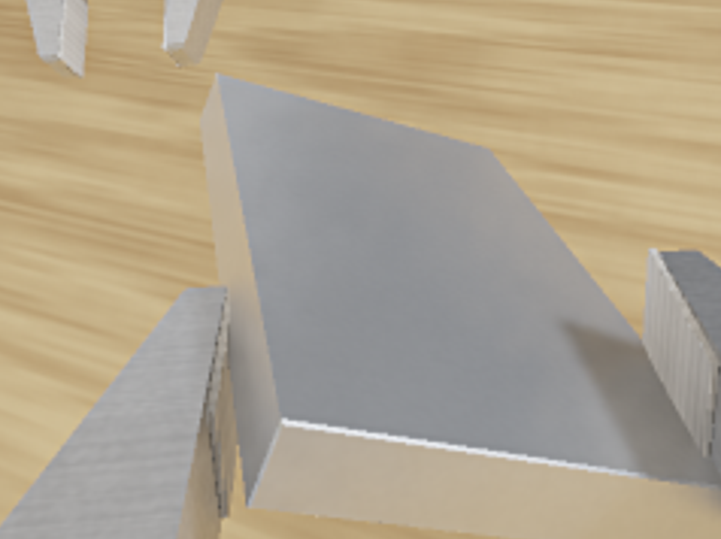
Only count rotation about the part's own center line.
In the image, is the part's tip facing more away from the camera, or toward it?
Away
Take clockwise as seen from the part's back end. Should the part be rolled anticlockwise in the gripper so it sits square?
Yes
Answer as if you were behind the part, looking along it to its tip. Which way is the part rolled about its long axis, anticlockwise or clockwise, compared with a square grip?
Clockwise
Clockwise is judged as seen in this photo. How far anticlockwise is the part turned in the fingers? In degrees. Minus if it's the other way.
-24
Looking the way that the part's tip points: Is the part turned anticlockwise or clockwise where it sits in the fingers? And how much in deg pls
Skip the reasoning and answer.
Clockwise, 24°
